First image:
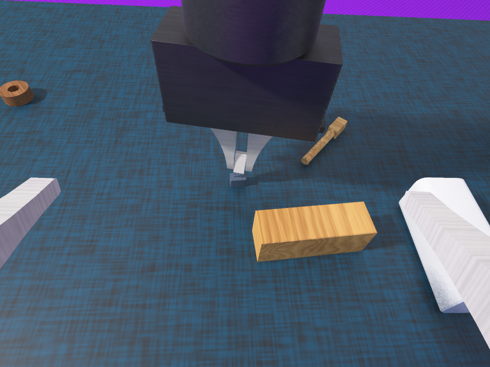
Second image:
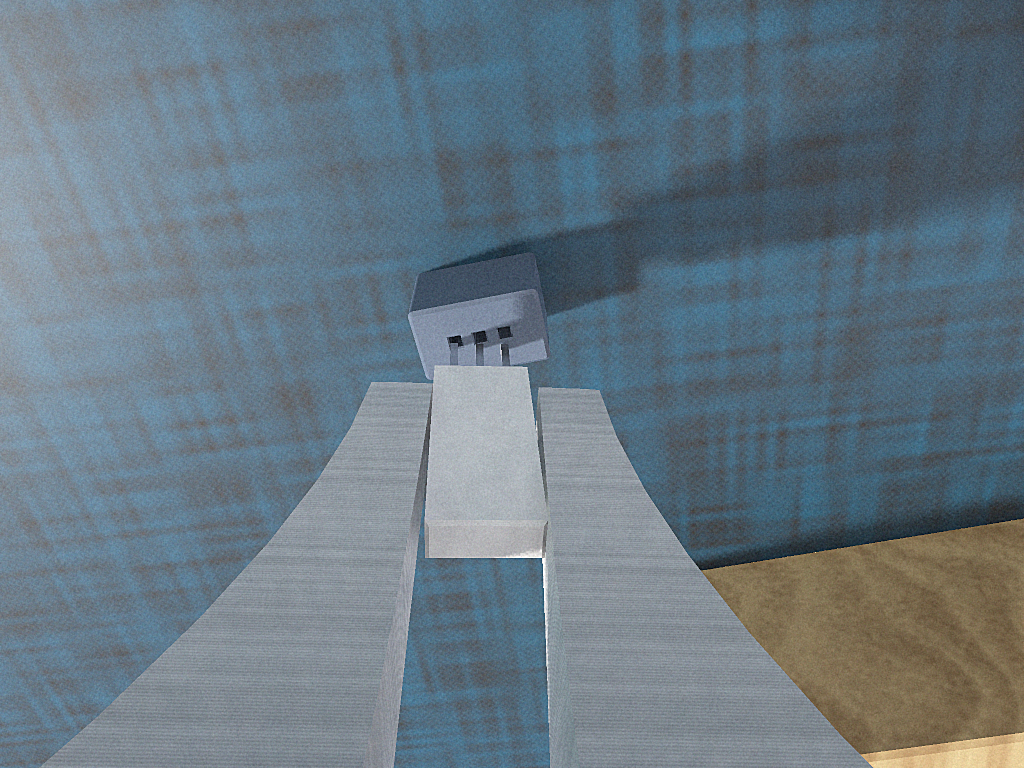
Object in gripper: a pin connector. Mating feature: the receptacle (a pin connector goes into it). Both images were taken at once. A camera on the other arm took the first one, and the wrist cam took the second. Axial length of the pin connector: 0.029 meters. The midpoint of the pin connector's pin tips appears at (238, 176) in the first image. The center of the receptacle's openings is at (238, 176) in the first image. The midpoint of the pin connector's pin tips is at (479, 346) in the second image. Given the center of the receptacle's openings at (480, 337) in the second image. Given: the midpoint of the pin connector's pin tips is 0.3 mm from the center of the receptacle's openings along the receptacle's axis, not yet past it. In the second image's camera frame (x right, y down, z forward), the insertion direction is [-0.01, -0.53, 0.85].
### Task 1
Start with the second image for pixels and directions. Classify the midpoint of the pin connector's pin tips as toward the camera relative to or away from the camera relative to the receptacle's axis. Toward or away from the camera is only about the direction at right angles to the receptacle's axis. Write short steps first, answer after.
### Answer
The second image: tip at (479, 346), receptacle at (480, 337)
The first image: tip at (238, 176), receptacle at (238, 176)
Let g be the gap along the axis, d the offset away from the second image's camera, and s the offset to the right in the second image
s ≈ 0.0 mm
In the second image it looks 0.9 mm out along the axis: 0.48 g + 0.88 d = 0.9
In the first image it looks -0.5 mm out along the axis: 0.62 g - 0.78 d - 0.08 s = -0.5
Solving: g = 0.3 mm, d = 0.9 mm
Answer: Away
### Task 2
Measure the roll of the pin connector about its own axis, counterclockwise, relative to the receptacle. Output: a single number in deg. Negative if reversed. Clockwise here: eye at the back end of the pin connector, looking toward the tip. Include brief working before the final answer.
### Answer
Across its tip, its midline runs from (450, 346) to (508, 347)
Matched to the receptacle, that would run from (451, 352) to (507, 341)
So it's rolled about 14° clockwise
Answer: -14
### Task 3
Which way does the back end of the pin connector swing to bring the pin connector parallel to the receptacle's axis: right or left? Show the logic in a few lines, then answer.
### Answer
Tip at (479, 346)
20 mm back along its center line: (483, 463)
If it were straight, that would be at (472, 467)
The difference has a component of 10.2 px right
At about 12.43 px/mm, that's 10.2 / 12.43 = 0.8 mm
Its back end leans asin(0.8 / 20) = 2° that way, so its tip points left
Answer: Left
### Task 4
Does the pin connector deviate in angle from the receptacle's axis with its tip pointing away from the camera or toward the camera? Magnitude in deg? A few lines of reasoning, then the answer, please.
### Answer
If it were straight, the pin connector would be seen about 29° from end-on
It's seen about 28° from end-on
Its back end leans 29 - 28 = 1° toward the camera, so its tip points away from the camera
Answer: Away, 1°
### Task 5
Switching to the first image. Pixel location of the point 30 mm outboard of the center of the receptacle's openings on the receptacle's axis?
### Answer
(240, 151)
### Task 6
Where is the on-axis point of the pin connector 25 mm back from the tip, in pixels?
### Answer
(240, 156)
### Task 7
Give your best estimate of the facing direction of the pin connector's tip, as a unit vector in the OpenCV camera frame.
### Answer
[-0.11, 0.61, 0.79]
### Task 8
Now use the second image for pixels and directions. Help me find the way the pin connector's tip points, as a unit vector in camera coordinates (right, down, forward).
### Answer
[-0.05, -0.51, 0.86]
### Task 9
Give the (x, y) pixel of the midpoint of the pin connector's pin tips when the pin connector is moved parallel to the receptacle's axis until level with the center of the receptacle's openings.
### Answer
(479, 345)
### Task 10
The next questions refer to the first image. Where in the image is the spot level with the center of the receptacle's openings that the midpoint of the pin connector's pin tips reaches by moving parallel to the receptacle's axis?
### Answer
(238, 177)
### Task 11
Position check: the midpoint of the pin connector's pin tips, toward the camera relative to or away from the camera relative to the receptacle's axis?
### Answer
Toward
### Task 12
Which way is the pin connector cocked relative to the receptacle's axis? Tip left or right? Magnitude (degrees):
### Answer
Left, 2°
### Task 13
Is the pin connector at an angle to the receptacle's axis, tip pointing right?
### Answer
No
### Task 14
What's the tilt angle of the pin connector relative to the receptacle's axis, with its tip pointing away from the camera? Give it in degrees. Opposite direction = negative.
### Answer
-1
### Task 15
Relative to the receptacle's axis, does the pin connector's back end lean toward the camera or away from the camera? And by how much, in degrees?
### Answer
Away, 1°
